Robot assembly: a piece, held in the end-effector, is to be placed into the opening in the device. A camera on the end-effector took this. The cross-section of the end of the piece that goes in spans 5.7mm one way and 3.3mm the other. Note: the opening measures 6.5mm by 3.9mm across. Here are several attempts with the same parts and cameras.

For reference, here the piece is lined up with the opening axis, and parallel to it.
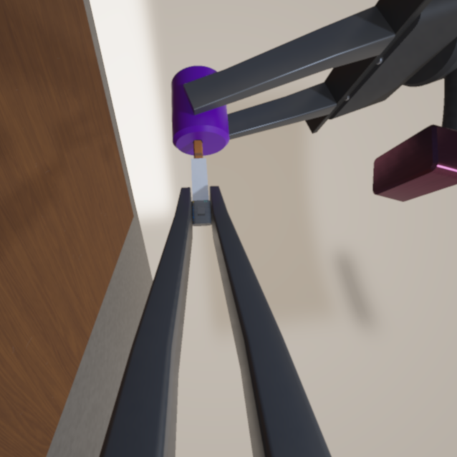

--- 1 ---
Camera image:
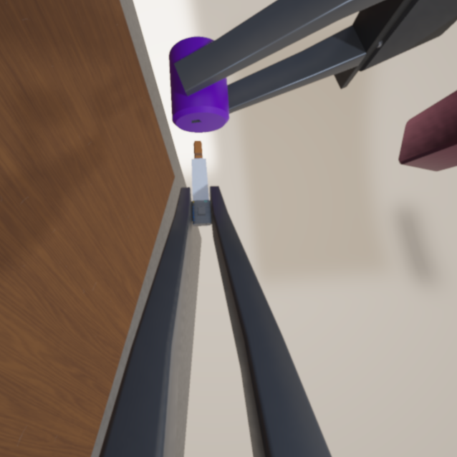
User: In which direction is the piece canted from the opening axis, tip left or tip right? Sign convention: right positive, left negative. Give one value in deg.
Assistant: 0
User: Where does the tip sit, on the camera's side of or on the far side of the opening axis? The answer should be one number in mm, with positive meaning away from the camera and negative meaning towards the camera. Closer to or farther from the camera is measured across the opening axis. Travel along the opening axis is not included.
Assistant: 1
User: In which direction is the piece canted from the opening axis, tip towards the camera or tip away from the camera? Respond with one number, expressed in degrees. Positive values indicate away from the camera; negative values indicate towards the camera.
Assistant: 10

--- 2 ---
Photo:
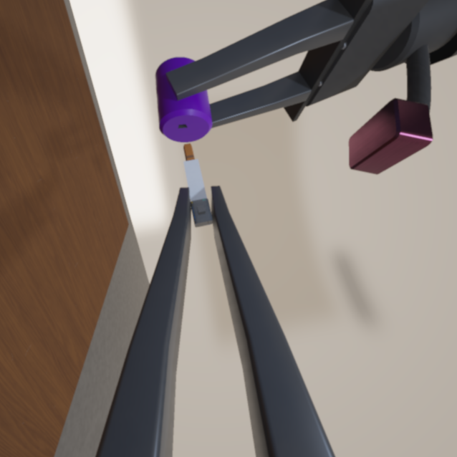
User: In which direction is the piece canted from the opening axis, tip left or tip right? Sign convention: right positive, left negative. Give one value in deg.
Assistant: -5
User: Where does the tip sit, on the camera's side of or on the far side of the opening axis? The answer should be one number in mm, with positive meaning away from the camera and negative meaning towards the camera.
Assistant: -4
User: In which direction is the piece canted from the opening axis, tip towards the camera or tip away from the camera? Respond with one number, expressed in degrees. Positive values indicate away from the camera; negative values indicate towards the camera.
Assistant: 3

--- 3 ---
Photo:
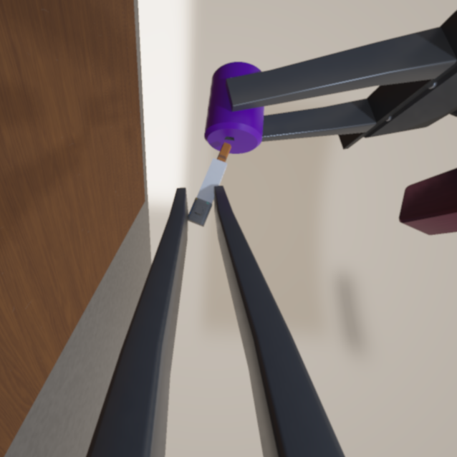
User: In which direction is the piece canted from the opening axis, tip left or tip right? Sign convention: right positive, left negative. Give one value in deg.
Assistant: 15
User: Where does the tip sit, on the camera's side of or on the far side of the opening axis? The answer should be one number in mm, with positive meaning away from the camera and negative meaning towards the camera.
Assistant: 1
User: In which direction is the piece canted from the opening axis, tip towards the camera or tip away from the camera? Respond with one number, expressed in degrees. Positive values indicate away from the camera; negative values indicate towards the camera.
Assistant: -1

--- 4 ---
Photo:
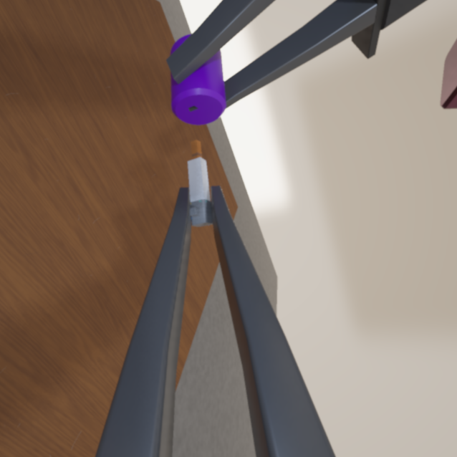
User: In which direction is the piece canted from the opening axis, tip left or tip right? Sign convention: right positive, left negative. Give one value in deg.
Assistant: -2
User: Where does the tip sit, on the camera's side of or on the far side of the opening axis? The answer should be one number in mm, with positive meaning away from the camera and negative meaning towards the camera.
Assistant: -2
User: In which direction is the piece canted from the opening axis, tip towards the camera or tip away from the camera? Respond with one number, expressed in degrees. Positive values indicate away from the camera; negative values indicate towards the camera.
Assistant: 0

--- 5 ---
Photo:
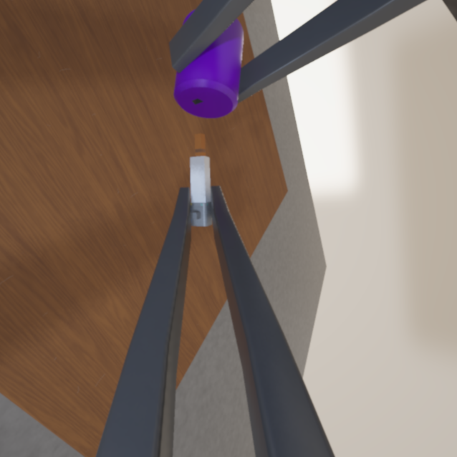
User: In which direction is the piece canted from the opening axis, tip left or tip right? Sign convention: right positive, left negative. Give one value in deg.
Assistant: -8
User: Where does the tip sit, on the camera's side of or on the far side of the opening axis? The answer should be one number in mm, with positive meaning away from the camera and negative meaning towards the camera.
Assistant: 3
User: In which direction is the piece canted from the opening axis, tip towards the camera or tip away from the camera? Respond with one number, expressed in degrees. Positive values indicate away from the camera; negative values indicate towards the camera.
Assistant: -10

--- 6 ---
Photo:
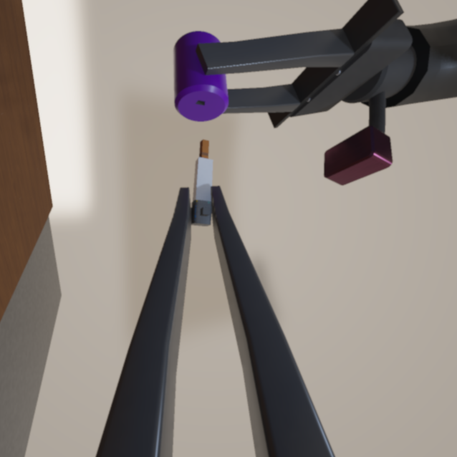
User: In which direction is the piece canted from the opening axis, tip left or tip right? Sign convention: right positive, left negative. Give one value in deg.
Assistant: 6
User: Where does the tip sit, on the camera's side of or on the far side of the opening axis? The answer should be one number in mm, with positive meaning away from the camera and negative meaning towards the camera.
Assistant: -2
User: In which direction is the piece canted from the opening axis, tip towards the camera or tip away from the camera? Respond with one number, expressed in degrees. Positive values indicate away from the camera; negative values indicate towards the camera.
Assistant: -1

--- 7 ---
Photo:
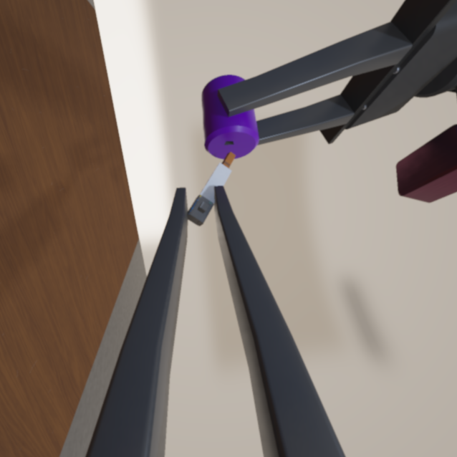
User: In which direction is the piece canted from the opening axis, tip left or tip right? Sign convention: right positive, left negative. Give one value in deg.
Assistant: 29
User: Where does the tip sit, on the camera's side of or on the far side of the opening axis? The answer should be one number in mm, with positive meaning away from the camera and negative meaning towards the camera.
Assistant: 4
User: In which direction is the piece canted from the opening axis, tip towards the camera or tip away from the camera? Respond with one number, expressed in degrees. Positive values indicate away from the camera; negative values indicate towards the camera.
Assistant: 13
